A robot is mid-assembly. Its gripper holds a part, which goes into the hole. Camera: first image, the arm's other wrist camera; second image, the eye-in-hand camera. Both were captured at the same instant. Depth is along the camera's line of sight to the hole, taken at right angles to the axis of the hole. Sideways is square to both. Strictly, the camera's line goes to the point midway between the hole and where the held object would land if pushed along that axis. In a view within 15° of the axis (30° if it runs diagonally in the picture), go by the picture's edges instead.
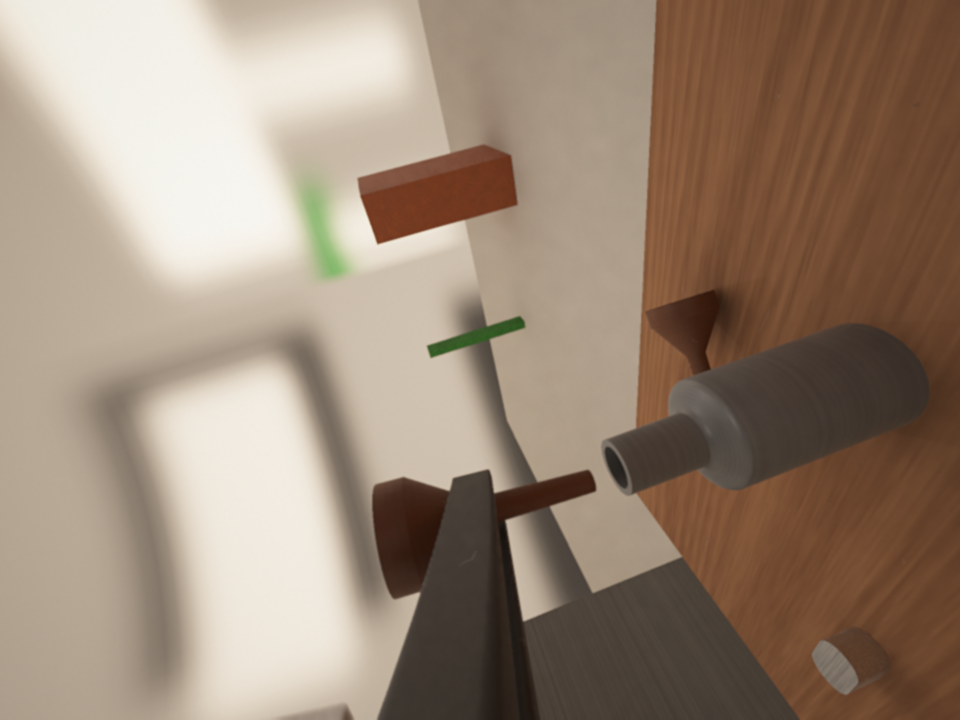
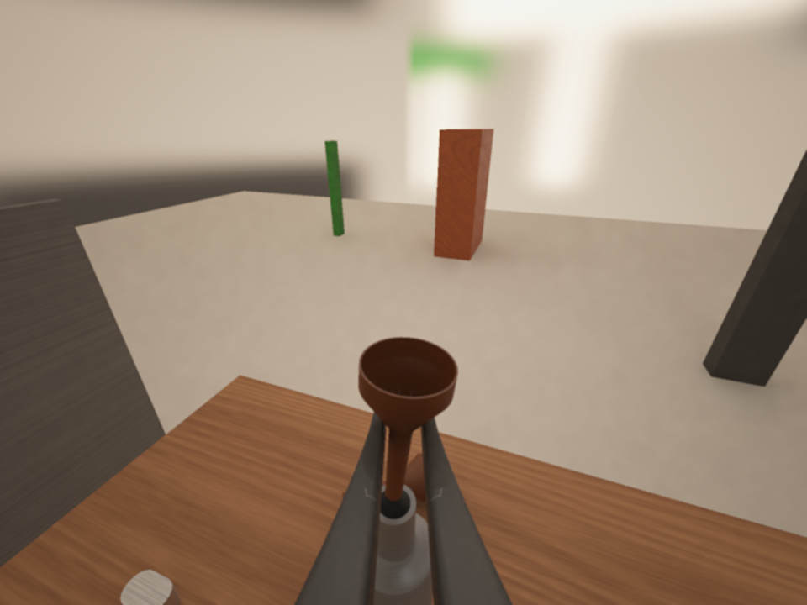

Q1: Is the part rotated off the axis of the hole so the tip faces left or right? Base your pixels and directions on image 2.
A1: Left
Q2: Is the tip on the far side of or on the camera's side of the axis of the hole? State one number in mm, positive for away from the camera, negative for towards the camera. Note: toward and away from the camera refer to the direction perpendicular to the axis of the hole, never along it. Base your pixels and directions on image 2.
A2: -2.3
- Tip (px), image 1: [591, 480]
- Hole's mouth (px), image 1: [615, 467]
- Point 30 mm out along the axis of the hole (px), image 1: [542, 494]
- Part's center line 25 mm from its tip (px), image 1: [527, 498]
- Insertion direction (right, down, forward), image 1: [0.94, -0.31, 0.11]
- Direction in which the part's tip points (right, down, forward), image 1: [0.97, -0.23, 0.13]
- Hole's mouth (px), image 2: [394, 502]
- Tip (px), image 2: [393, 492]
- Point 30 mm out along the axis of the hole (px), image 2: [393, 462]
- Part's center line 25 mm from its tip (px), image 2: [397, 456]
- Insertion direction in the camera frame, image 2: [0.00, 0.89, 0.45]
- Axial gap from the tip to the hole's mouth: 11.3 mm
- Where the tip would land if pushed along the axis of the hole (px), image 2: [394, 507]
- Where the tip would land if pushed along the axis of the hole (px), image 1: [618, 470]
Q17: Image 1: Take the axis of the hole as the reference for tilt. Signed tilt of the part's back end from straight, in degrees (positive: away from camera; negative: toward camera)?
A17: -3°
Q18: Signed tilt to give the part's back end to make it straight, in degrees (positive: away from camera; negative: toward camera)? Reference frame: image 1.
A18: +3°
